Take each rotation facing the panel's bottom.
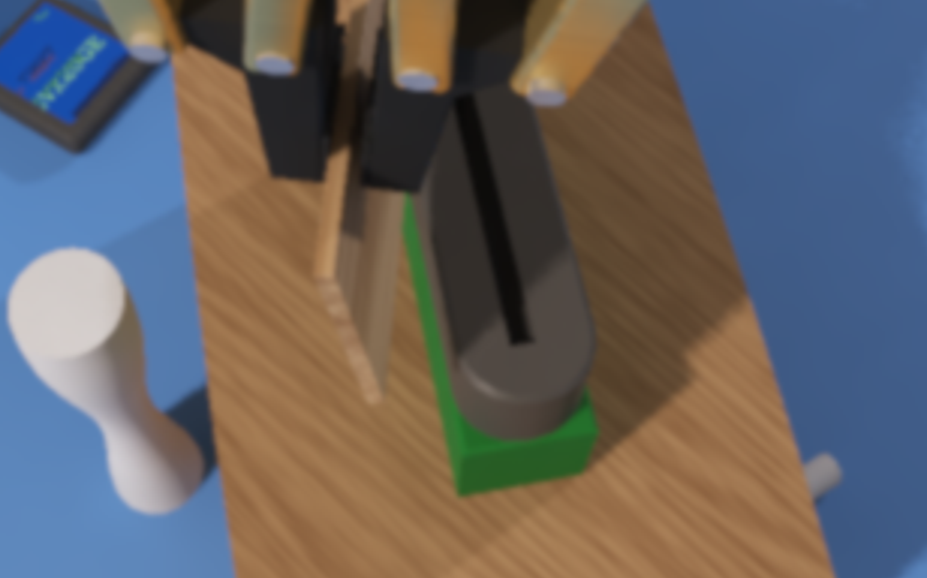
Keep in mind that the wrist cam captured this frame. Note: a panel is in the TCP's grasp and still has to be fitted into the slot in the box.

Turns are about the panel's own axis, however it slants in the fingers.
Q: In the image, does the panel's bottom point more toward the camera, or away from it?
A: Away
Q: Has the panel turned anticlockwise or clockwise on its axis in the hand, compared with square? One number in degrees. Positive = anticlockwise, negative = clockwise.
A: 0
